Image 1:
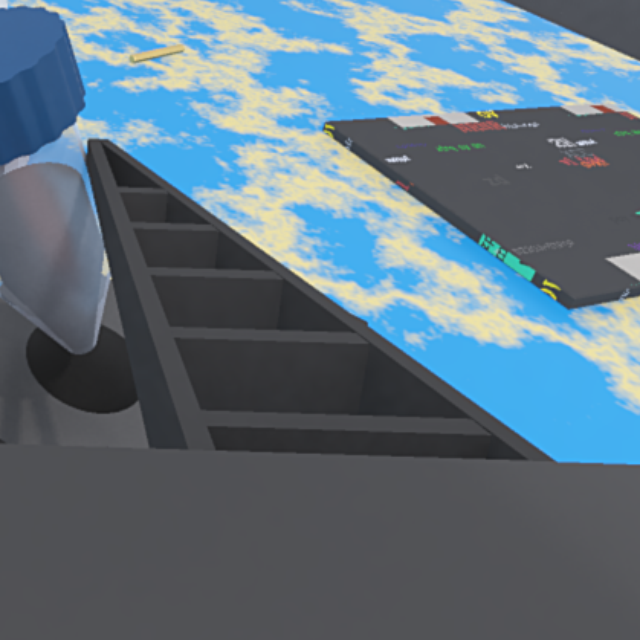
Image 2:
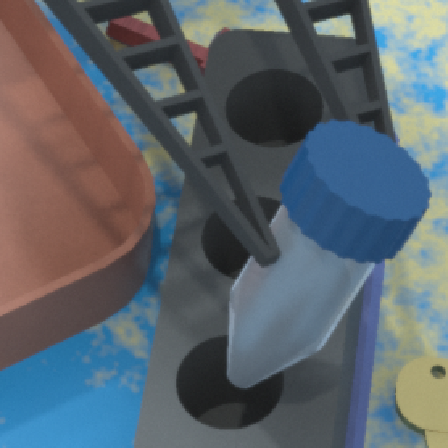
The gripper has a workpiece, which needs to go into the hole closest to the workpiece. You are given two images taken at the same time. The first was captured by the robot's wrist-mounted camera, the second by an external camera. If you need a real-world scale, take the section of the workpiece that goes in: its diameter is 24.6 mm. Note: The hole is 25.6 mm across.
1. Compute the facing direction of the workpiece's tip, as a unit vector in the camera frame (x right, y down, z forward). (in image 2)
[-0.39, 0.78, 0.50]

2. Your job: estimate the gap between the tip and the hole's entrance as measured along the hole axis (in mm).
3 mm

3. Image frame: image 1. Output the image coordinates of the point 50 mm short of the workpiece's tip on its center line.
[9, 144]

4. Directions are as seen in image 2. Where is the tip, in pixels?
[239, 378]

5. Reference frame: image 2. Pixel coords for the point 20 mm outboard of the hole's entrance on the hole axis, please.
[225, 334]

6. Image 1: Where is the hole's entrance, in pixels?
[86, 362]

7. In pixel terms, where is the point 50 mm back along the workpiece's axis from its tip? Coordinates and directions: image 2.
[331, 230]

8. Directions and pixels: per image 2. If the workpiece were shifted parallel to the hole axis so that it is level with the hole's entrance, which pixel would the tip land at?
[240, 385]

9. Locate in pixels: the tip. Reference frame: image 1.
[81, 342]

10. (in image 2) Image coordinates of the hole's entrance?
[229, 381]

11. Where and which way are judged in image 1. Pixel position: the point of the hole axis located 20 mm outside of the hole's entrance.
[114, 291]

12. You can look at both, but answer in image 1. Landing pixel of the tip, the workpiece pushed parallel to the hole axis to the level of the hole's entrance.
[77, 353]

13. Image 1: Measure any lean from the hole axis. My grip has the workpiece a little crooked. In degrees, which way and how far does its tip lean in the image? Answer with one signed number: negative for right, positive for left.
-29°
